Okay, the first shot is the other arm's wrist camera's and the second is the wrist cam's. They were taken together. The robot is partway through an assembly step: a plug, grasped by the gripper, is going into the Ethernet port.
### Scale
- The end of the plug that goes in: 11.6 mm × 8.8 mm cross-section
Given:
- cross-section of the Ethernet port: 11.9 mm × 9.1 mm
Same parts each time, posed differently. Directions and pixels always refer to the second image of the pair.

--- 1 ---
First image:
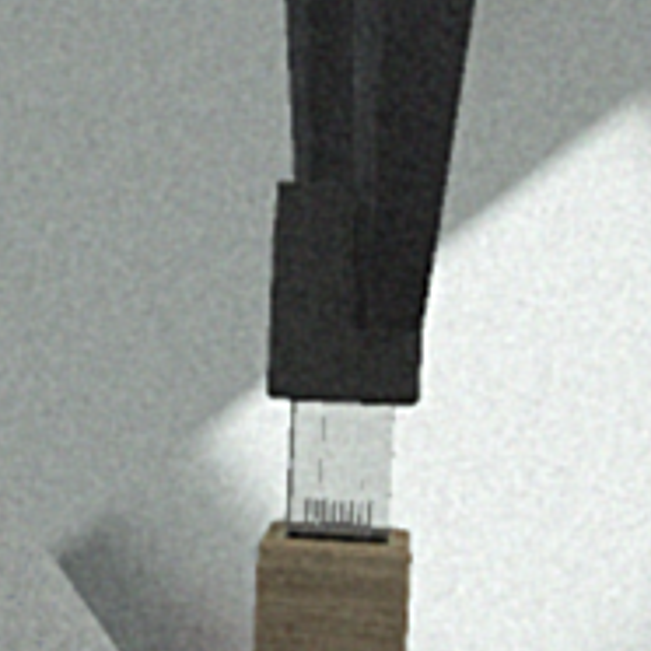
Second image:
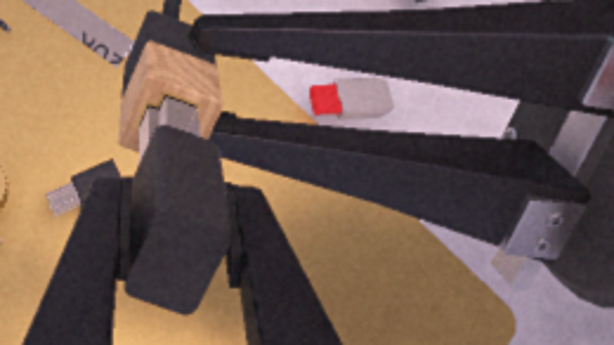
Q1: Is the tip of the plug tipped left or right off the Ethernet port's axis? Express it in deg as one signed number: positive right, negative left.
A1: 0

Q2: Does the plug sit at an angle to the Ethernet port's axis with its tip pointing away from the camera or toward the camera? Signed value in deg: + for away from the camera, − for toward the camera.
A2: 0

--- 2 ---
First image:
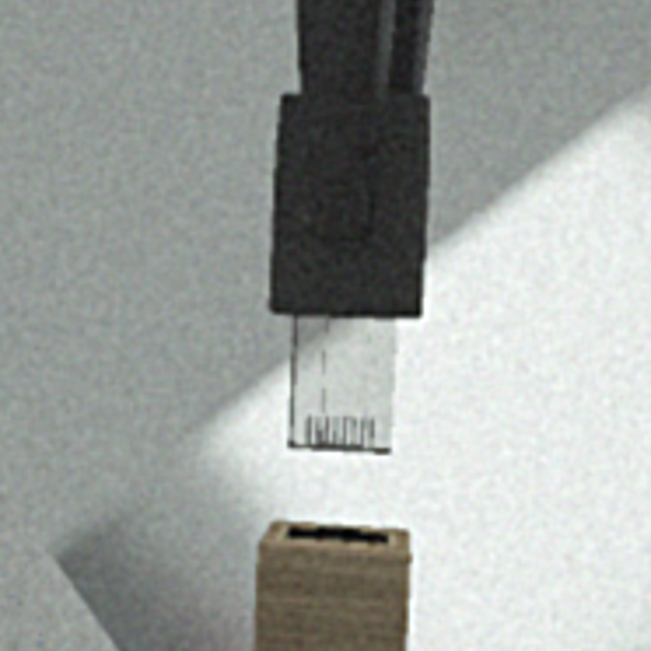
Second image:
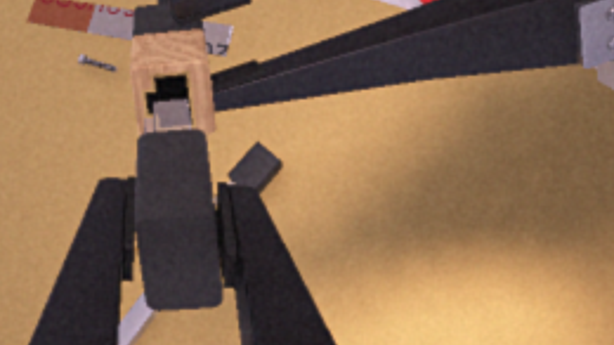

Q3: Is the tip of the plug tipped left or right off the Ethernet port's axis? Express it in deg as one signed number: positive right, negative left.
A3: 0

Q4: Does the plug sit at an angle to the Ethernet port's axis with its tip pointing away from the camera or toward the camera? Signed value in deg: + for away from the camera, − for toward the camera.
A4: 0

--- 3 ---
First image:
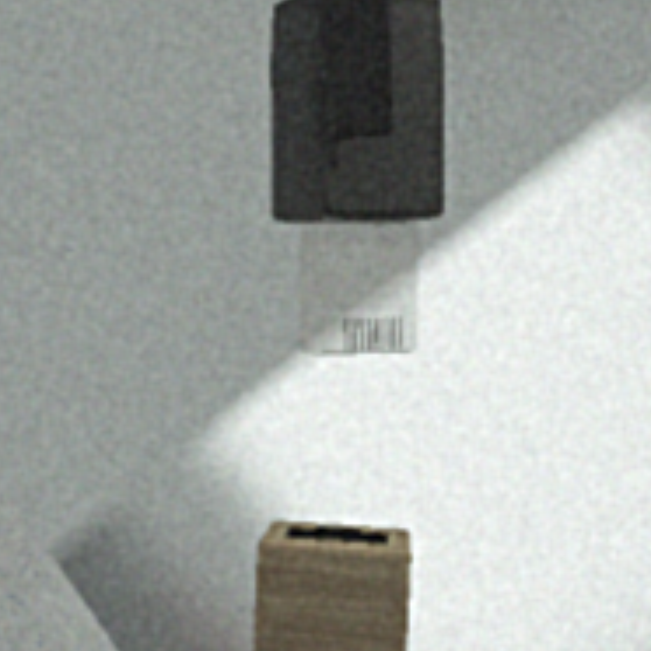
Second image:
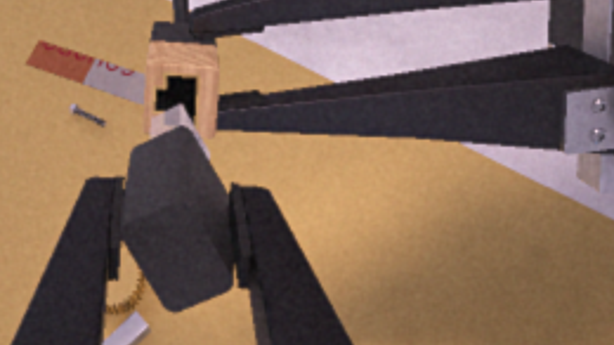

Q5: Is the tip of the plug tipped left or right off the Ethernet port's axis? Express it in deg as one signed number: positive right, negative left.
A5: 0

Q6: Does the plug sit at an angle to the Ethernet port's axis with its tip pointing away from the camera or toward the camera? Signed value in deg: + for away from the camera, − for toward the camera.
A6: -3

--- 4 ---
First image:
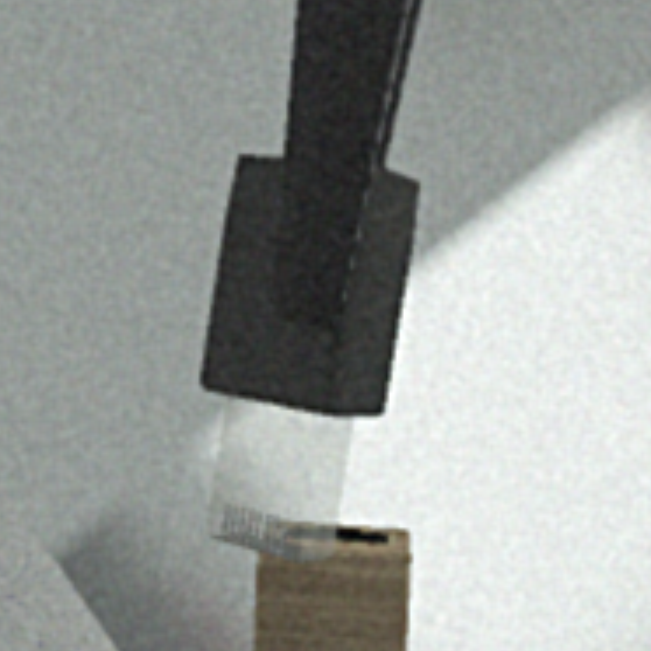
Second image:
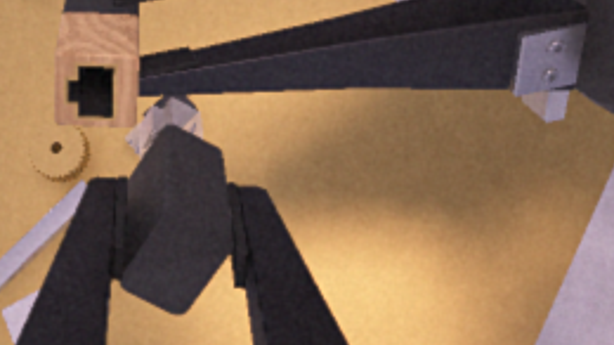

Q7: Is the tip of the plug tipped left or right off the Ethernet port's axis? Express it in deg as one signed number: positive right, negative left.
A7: 1

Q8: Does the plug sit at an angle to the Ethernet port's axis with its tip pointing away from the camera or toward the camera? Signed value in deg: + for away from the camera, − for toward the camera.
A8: 7

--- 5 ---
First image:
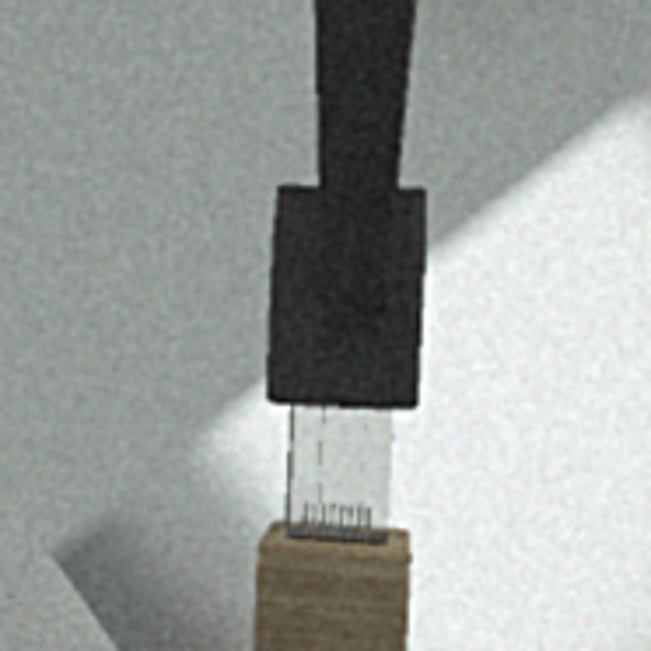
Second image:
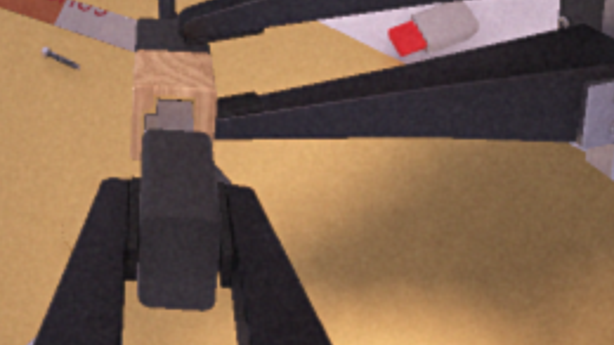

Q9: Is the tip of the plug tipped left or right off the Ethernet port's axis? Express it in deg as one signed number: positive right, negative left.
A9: 0

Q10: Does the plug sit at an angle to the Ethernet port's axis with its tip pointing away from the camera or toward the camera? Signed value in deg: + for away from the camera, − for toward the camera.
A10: 0
